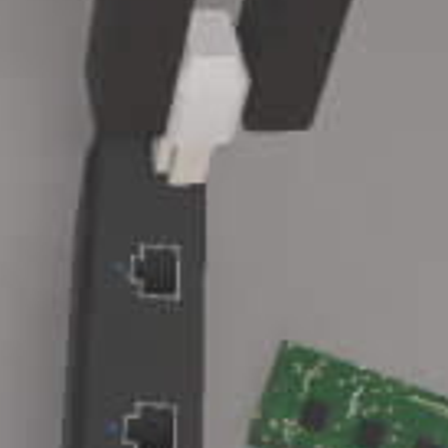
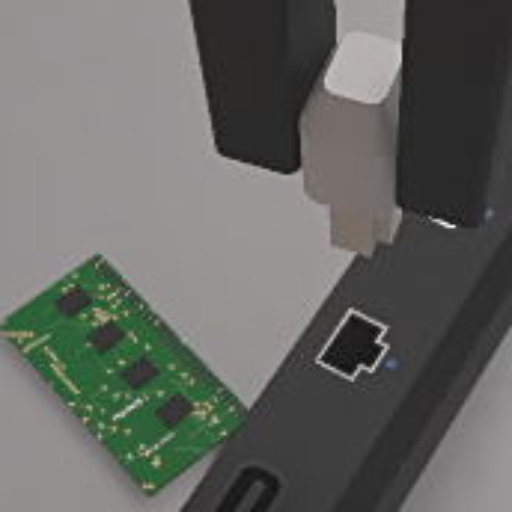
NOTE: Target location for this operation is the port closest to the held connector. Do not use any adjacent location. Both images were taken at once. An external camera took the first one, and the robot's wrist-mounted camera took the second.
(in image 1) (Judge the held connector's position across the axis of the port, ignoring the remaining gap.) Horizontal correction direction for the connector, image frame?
right

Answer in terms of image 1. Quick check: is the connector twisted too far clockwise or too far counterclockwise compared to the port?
counterclockwise

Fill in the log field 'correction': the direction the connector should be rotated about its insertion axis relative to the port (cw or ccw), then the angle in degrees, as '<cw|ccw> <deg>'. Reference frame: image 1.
cw 11

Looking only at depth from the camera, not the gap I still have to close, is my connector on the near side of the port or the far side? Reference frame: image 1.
It's on the near side.

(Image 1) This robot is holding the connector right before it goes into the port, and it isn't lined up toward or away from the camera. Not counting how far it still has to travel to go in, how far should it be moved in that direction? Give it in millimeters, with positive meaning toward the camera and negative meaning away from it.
-2.1 mm

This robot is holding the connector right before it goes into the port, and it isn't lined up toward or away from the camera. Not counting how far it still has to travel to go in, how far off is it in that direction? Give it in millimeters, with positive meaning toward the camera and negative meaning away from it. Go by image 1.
+2.1 mm
